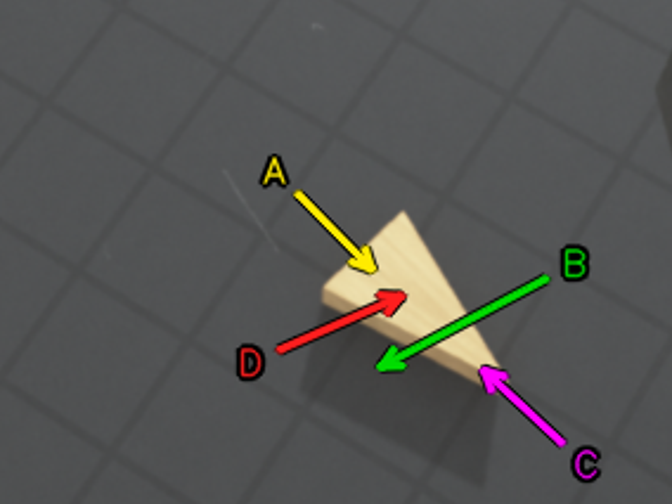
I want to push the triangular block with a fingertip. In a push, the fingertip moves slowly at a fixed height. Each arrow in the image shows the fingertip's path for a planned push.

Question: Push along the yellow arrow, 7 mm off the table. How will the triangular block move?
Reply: It slides along with almost no turn.
